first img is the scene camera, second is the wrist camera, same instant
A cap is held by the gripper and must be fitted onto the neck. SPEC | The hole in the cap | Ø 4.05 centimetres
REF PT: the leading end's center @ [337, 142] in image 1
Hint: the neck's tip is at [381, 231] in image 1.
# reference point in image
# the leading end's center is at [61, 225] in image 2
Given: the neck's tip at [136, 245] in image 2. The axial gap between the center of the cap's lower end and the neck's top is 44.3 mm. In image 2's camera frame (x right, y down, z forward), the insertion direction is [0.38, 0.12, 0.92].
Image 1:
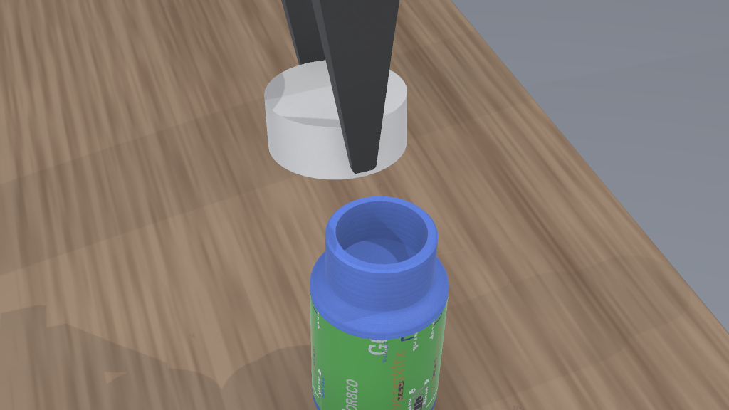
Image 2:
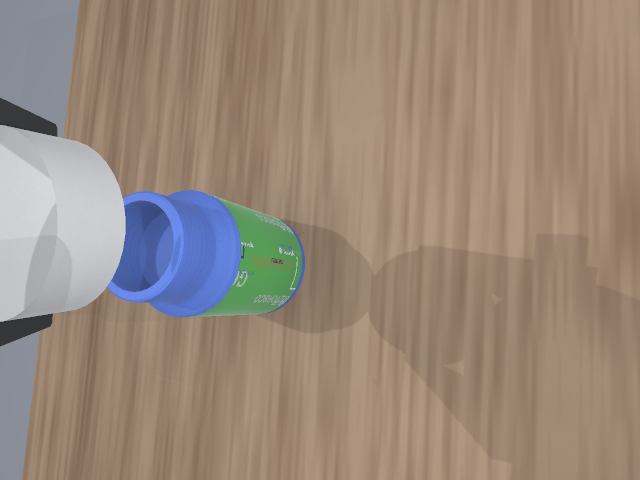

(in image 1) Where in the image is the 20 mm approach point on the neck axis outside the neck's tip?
[383, 188]
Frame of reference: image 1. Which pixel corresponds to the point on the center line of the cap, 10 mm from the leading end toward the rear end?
[336, 115]
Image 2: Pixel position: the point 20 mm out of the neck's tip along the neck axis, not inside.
[90, 238]
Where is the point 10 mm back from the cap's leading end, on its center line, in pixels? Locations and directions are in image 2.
[24, 224]
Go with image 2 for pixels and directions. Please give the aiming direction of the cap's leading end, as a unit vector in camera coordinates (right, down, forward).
[0.39, 0.00, 0.92]
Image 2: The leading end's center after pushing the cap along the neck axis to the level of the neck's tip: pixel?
[174, 244]
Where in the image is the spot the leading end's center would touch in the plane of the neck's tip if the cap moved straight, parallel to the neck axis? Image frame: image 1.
[337, 243]
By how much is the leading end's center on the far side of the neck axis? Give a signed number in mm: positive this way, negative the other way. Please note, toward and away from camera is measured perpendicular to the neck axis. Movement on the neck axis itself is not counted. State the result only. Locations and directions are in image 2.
-16.7
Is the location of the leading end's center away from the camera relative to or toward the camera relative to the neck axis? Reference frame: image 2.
toward
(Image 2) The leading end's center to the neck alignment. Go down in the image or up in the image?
down
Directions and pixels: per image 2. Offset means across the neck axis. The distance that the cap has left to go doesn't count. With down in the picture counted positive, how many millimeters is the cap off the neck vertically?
-2.4 mm
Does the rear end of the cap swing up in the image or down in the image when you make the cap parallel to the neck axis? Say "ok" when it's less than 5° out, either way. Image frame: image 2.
up
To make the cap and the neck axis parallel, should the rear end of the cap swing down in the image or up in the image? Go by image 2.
up
